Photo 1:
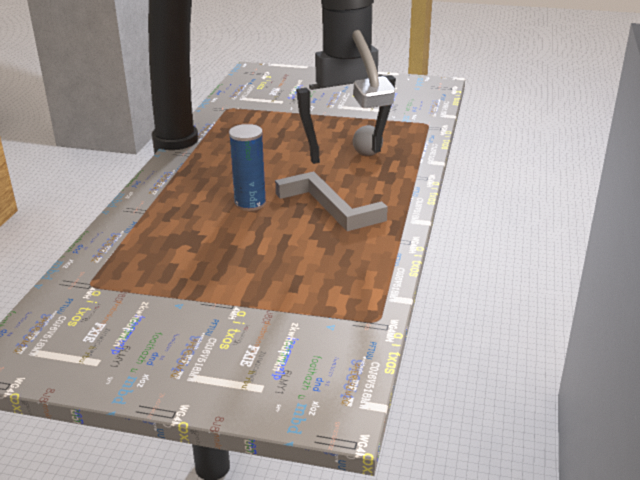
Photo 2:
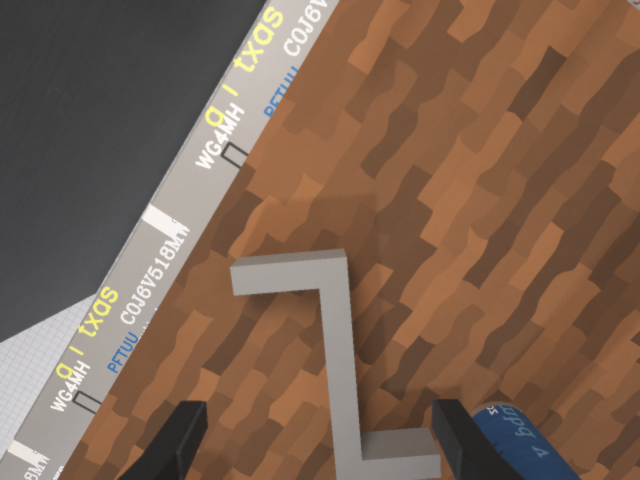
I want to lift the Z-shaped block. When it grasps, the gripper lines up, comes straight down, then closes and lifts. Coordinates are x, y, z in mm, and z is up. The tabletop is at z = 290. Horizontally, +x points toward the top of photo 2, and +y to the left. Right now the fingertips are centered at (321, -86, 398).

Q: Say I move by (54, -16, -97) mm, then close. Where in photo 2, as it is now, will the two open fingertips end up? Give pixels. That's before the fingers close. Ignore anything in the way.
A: (272, 244) and (413, 243)

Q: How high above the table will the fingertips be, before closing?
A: 11 mm

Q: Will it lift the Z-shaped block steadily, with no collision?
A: No.
